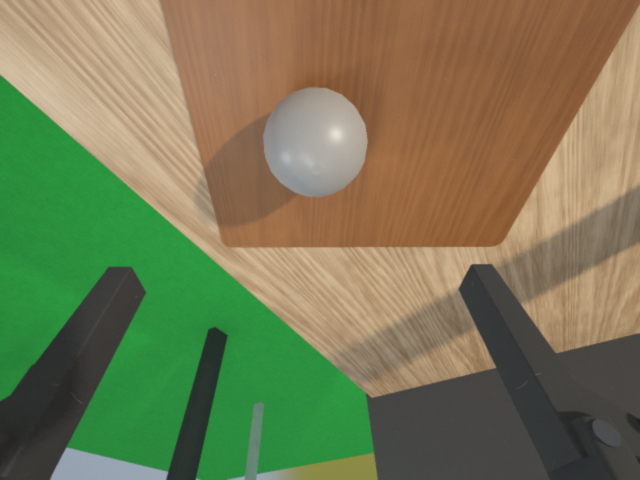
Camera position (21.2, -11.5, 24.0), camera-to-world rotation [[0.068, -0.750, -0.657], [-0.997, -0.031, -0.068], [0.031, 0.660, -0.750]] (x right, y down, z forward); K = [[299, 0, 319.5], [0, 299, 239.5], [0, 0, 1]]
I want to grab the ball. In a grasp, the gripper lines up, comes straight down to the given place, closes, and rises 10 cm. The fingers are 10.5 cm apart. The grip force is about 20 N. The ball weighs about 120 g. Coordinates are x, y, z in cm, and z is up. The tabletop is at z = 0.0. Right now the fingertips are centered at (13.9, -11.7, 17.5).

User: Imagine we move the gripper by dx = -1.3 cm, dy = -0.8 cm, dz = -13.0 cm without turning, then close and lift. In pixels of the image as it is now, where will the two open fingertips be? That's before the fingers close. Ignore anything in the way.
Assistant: (238, 147) and (393, 148)

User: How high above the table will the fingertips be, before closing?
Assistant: 4.6 cm

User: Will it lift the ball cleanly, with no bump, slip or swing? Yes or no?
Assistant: Yes

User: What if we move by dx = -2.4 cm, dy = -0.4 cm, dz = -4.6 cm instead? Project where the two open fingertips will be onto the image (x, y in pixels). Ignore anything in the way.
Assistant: (204, 241) and (418, 240)
